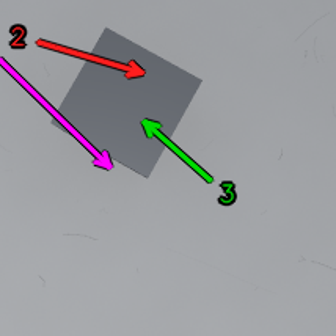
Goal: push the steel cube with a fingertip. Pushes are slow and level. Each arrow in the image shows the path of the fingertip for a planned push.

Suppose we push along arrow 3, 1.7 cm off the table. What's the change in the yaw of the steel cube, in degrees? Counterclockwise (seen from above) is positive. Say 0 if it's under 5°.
0
